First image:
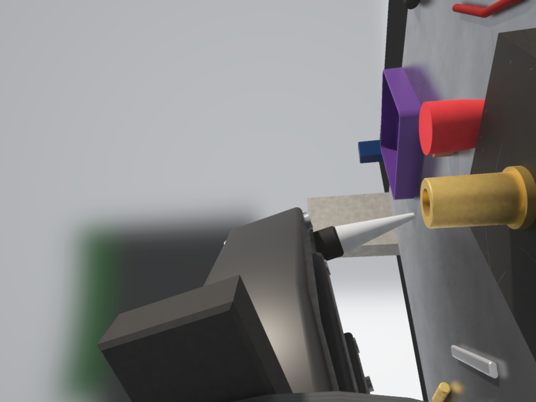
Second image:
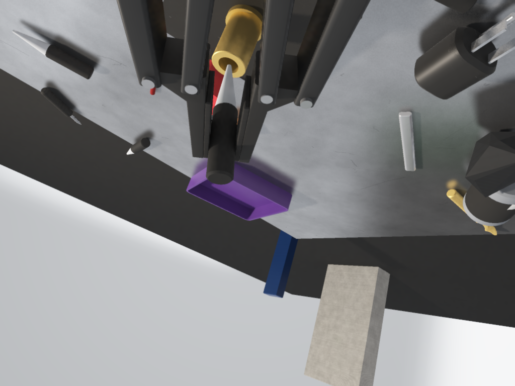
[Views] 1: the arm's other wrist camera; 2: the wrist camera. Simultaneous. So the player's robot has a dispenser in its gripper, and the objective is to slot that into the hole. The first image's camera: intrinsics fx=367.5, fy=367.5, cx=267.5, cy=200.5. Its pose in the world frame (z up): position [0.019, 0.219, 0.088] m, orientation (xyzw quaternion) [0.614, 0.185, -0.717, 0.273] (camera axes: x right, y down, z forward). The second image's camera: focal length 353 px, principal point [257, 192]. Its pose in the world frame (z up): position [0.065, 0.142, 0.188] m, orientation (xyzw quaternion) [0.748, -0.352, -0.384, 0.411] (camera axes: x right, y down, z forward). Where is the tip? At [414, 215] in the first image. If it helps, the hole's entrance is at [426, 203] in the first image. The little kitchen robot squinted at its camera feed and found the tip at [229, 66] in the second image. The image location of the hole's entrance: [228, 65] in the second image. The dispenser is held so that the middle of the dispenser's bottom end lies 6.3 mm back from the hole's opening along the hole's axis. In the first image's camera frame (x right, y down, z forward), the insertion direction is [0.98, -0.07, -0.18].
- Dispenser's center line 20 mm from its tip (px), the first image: [365, 231]
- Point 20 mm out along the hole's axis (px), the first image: [375, 206]
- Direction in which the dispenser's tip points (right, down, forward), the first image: [0.93, -0.33, -0.15]
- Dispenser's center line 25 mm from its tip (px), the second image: [226, 101]
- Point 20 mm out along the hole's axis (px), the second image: [217, 92]
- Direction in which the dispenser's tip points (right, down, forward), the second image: [0.03, -0.90, 0.44]
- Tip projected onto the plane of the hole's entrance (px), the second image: [232, 57]
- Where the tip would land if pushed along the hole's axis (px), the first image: [430, 214]
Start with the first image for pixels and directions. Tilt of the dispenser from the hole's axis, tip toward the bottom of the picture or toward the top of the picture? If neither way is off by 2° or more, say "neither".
Up
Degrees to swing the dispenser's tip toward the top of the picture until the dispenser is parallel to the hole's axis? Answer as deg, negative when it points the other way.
-15
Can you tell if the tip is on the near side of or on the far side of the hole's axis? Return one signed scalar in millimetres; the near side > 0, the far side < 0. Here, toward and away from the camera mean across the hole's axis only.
+6.3
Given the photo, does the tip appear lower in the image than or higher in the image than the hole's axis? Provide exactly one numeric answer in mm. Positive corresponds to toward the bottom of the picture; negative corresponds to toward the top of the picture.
+4.6
